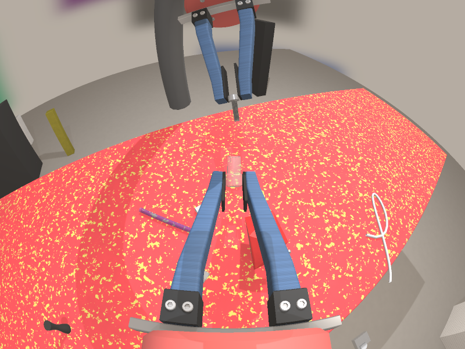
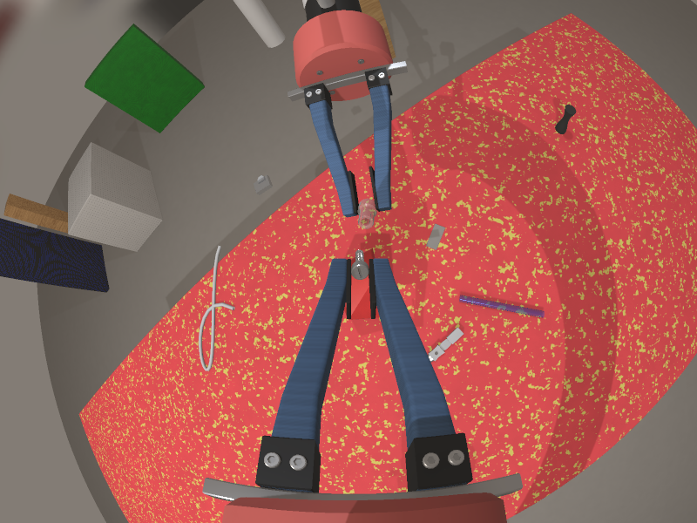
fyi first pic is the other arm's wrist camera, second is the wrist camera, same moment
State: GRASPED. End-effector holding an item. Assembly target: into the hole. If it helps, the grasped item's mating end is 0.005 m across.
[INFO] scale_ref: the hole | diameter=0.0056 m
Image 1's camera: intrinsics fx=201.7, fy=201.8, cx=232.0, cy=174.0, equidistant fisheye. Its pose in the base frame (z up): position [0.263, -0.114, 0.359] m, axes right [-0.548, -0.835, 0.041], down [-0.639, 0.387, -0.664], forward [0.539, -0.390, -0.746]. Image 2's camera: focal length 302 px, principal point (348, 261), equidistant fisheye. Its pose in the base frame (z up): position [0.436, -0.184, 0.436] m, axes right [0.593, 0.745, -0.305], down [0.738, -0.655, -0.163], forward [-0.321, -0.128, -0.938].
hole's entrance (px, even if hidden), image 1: (234, 156)
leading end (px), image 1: (237, 121)
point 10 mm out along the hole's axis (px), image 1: (234, 144)
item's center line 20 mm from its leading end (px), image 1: (233, 98)
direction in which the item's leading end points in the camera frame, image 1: [0.13, 0.98, 0.13]
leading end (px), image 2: (359, 253)
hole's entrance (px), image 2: (365, 222)
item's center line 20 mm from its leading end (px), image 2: (360, 270)
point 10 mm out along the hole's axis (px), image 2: (364, 230)
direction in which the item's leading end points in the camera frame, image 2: [0.01, -0.48, 0.87]
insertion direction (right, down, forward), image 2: [0.11, -0.62, 0.77]
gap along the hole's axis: 3.0 cm
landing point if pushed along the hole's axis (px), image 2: (363, 226)
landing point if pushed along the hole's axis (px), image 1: (236, 156)
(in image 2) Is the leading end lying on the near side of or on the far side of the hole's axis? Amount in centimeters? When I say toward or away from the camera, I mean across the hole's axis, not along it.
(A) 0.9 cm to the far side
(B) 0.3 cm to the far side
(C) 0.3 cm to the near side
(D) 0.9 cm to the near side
B
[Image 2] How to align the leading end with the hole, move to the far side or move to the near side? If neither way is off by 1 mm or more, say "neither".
near side
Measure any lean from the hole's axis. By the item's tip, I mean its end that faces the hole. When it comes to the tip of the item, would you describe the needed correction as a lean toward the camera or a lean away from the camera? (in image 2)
Toward
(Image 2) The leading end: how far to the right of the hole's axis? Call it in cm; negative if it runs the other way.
-0.1
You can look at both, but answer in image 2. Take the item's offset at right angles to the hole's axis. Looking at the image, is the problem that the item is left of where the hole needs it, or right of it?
It's left of it.
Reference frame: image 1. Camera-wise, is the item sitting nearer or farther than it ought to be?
farther
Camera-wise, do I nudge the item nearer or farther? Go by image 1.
nearer
